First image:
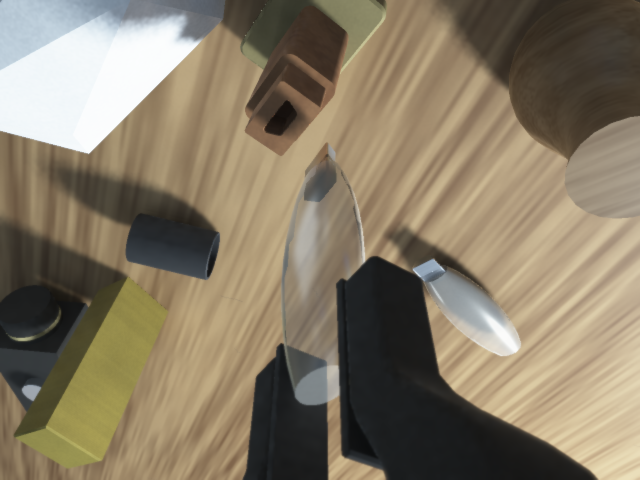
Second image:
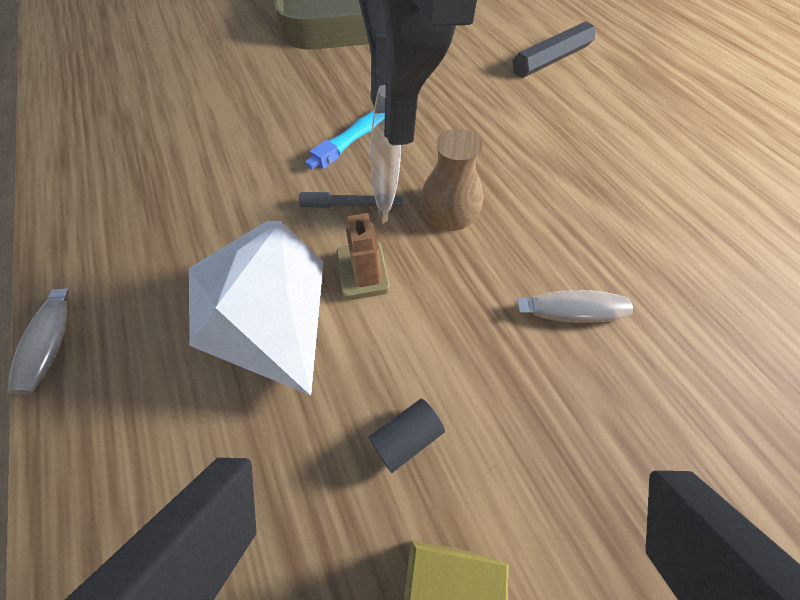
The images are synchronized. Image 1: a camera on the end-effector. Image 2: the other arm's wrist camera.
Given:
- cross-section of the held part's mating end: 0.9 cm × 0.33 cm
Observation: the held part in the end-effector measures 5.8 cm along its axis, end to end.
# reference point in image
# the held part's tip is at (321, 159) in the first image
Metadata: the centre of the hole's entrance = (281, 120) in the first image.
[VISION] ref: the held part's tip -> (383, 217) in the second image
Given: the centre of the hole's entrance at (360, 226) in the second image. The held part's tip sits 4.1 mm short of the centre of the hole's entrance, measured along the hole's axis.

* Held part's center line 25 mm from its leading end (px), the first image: (321, 233)
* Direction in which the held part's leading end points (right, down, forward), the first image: [0.00, -0.65, 0.76]
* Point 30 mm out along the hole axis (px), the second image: (353, 178)
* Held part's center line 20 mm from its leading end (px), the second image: (384, 181)
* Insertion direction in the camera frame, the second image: [0.02, 0.50, 0.87]
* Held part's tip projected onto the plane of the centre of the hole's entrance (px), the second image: (383, 223)
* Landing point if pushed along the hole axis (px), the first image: (324, 149)

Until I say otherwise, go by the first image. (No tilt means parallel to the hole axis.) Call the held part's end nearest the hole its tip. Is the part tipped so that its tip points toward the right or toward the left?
Its tip points toward the left.

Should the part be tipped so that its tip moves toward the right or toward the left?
Its tip should move toward the right.

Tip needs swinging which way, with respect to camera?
Toward the camera.

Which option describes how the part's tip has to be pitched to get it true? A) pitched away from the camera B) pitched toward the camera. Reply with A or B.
B

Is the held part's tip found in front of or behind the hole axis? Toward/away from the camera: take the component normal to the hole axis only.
Behind

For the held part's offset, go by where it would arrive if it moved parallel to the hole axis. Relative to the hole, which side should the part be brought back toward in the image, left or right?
Left

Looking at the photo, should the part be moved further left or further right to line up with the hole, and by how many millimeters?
Further left, 10.7 mm

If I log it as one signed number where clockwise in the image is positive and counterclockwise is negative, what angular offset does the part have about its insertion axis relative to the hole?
-3°

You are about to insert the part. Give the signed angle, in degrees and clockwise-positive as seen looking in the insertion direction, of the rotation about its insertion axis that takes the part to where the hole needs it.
+3°
